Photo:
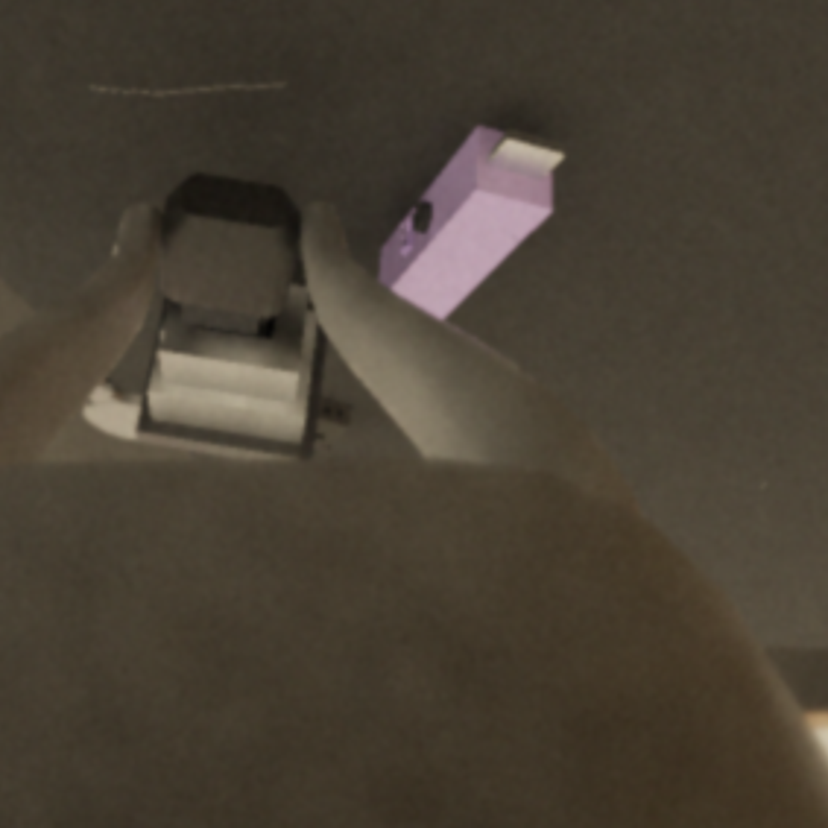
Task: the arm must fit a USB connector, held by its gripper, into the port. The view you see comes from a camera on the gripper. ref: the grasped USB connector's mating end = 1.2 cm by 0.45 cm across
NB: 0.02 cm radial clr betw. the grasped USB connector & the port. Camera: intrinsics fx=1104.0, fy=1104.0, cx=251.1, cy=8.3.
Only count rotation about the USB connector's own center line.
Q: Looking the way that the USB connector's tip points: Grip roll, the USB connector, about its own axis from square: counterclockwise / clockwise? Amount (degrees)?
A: Clockwise, 9°

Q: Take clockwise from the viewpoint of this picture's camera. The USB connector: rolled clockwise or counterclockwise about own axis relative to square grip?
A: Clockwise

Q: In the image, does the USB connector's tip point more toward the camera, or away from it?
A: Away
